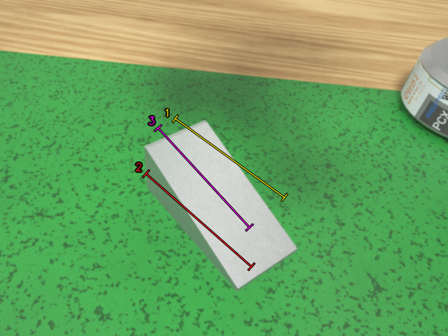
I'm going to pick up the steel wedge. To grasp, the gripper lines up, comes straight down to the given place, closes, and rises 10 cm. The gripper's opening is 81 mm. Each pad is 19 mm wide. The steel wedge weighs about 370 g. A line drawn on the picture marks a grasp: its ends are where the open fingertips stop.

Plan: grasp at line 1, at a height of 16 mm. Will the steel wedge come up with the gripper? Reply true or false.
false
